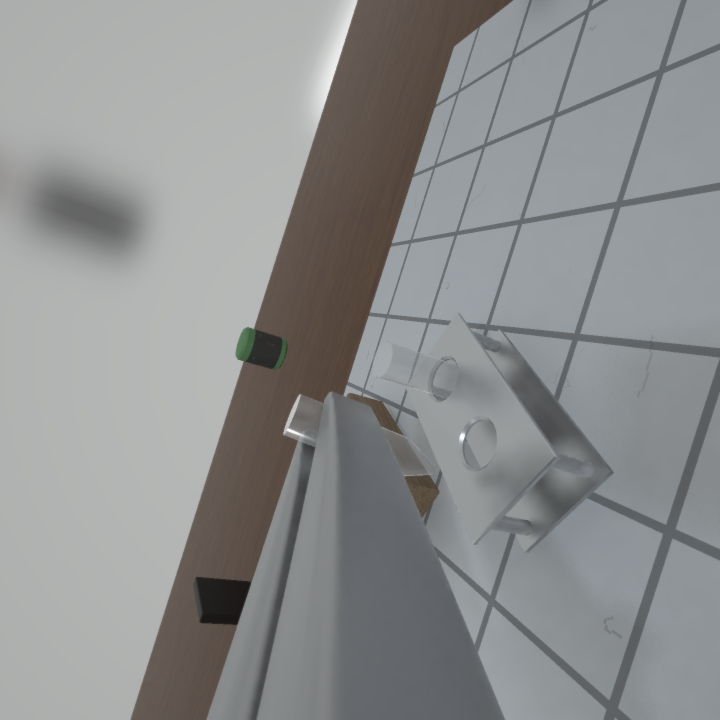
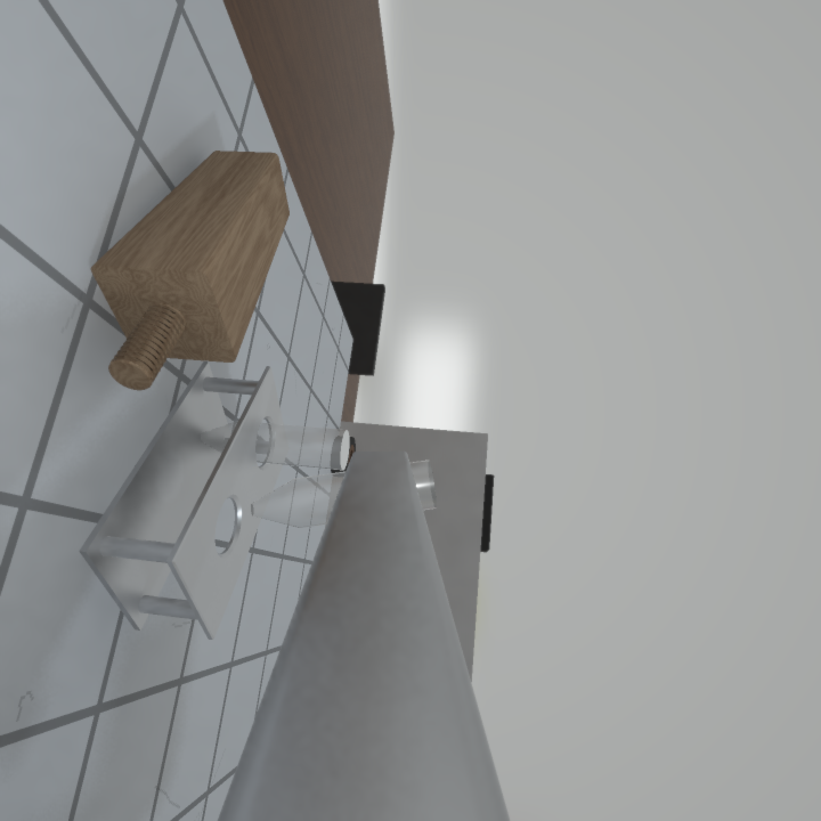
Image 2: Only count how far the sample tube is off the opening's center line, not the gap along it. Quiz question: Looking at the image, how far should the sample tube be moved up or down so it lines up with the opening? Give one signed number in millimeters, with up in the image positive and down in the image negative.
-5.2 mm

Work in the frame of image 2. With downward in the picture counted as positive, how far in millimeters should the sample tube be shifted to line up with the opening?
+5.2 mm

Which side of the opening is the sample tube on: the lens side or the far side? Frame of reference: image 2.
the lens side

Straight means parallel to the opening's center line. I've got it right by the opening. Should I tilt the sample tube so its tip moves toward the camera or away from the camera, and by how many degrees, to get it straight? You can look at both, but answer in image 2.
Tip away from the camera, 7°

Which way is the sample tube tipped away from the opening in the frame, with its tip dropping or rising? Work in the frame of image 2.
dropping

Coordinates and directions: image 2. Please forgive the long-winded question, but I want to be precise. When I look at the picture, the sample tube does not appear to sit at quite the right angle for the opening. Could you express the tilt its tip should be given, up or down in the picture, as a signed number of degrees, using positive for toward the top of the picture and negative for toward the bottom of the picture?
+14°

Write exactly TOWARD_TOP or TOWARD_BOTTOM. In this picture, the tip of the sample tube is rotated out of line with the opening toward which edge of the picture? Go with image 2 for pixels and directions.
TOWARD_BOTTOM
